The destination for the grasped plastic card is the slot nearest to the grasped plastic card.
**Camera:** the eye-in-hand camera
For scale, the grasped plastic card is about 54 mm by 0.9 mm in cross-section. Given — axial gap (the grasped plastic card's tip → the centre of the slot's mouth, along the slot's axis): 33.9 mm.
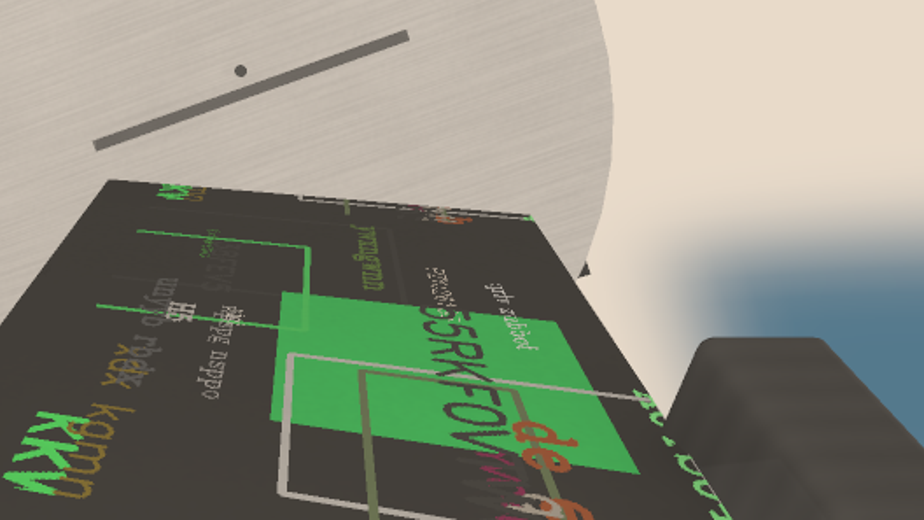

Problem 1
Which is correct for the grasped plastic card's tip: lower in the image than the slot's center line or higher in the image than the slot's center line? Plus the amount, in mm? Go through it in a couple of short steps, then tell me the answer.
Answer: Tip at (307, 198), slot at (248, 91)
Gap along the axis ≈ 33.9 mm
Pushed straight in, it lands at (265, 131)
Its miss has a component of 39.9 px down in the image
Scale that way ≈ 5.82 px/mm
Offset = 39.9 / 5.82 = 6.9 mm
Answer: 6.9 mm lower
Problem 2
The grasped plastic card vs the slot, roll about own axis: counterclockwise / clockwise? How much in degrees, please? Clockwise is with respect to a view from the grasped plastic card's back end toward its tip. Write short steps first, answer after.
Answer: Across its tip, its midline runs from (118, 182) to (517, 216)
Matched to the slot, that would run from (129, 246) to (507, 144)
So it's rolled about 21° clockwise
Answer: 21° clockwise
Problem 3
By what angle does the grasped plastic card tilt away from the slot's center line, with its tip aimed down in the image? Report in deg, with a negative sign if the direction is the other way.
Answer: 1
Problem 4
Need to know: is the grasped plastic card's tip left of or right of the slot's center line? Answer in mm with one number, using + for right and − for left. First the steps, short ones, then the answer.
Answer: Tip at (307, 198), slot at (248, 91)
Gap along the axis ≈ 33.9 mm
Pushed straight in, it lands at (265, 131)
Its miss has a component of 18.3 px right
Scale that way ≈ 6.02 px/mm
Offset = 18.3 / 6.02 = 3.0 mm
Answer: 3.0
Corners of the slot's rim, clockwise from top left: (94, 140), (403, 29), (407, 41), (98, 151)
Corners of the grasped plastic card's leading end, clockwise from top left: (118, 179), (518, 213), (517, 220), (118, 185)
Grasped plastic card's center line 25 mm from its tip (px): (304, 268)
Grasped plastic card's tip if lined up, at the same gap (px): (286, 148)
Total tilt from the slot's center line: 12°
